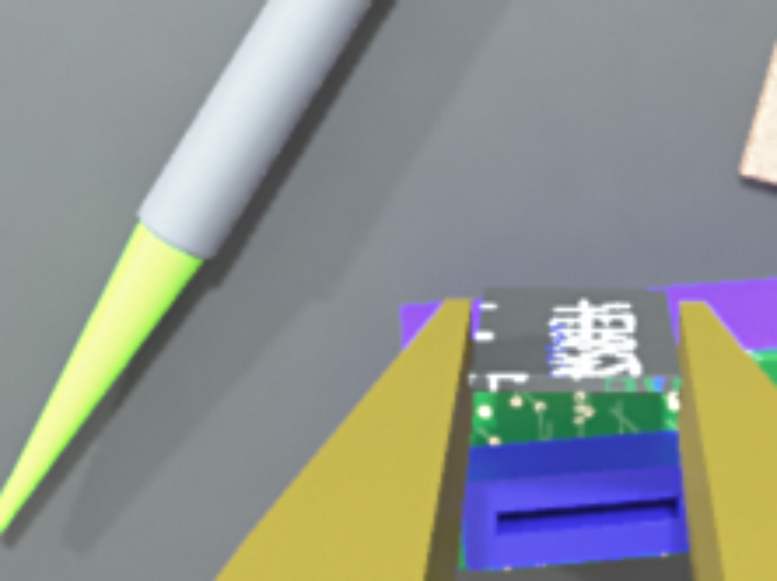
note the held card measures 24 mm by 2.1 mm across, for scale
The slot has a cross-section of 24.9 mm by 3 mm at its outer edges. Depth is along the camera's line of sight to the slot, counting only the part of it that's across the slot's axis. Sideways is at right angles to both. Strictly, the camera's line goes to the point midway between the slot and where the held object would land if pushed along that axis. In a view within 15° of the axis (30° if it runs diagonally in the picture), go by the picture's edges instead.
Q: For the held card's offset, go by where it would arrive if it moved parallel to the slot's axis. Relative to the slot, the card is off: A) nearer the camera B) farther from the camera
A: A
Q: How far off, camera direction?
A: 29.3 mm too close to the camera.
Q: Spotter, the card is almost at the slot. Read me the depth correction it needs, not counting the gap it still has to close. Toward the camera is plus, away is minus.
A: -29.3 mm
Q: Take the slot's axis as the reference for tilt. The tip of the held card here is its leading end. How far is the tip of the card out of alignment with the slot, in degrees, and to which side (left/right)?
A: 7.6 degrees, right
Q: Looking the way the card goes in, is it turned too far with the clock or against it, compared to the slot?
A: With it
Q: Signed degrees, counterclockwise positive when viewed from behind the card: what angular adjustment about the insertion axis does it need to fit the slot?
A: +2.7
